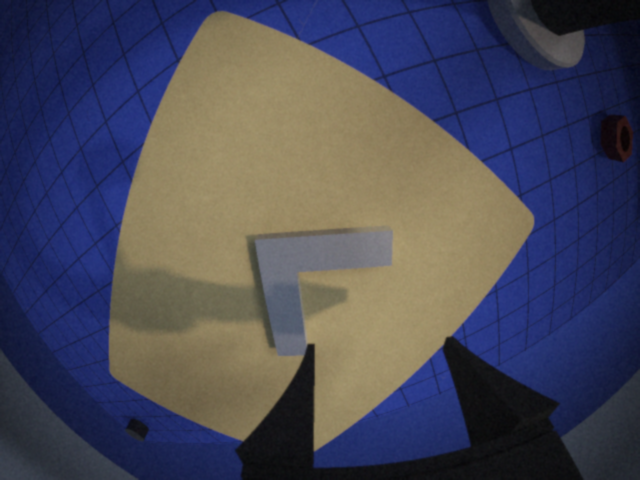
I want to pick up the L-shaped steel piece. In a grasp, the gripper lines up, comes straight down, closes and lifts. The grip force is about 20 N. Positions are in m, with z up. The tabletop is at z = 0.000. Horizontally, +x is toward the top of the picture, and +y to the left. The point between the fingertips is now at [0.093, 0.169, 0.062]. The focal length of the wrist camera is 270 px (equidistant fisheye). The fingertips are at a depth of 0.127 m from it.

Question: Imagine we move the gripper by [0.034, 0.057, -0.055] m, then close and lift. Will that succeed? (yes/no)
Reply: no

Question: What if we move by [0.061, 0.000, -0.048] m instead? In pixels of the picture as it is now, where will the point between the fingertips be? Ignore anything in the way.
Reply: [376, 205]

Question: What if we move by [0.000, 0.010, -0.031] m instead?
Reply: [356, 313]

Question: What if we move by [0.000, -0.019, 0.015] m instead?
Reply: [426, 366]

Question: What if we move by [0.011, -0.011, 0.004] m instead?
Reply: [409, 335]

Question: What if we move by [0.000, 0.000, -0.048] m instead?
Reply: [369, 298]

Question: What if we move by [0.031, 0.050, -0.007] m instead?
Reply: [280, 290]

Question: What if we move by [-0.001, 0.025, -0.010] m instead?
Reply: [332, 338]

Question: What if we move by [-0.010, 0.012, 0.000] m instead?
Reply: [358, 362]
